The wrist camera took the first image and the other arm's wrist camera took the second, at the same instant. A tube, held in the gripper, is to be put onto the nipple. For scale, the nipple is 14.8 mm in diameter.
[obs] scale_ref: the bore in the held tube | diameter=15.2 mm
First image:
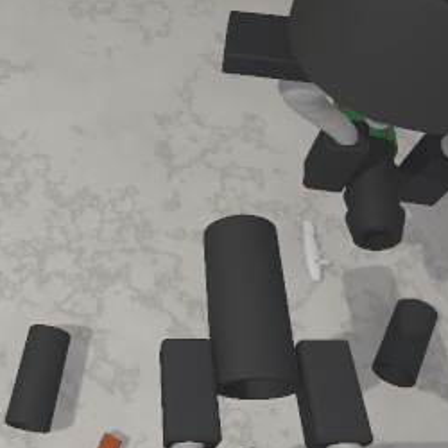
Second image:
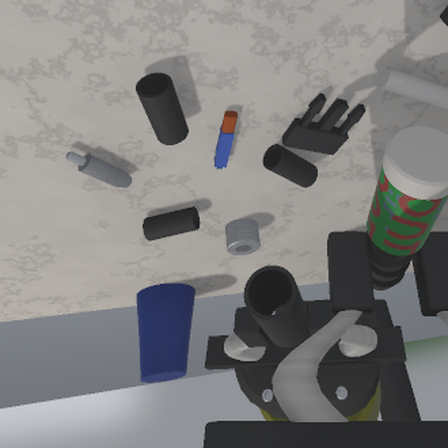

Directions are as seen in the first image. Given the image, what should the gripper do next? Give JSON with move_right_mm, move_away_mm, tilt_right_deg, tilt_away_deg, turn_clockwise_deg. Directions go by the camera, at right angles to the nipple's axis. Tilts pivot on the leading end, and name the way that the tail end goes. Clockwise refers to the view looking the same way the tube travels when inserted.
{"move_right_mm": 33.4, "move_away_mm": 13.7, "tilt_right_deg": -8, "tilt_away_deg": -4, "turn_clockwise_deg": 0}
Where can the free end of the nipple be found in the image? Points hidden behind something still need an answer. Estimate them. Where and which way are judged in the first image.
(377, 238)
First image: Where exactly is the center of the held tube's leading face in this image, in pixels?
(239, 233)
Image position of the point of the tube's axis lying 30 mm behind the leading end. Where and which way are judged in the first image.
(251, 348)
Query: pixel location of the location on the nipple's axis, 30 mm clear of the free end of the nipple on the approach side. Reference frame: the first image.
(390, 348)
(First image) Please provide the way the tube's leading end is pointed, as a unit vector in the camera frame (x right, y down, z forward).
[0.04, -0.83, 0.55]
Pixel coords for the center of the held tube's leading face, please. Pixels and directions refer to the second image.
(270, 291)
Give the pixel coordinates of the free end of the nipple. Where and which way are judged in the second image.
(378, 272)
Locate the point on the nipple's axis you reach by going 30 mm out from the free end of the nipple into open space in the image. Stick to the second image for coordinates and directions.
(365, 304)
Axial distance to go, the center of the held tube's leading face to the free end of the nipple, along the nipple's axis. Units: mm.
7.1 mm
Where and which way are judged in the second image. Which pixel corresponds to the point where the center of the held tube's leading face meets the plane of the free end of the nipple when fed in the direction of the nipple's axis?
(269, 283)
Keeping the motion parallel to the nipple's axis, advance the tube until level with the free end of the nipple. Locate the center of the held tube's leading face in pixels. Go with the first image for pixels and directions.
(240, 210)
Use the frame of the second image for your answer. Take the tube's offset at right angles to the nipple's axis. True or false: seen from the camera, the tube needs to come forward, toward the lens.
False
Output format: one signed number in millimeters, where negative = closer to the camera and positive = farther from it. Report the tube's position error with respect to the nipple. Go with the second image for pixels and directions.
-10.9
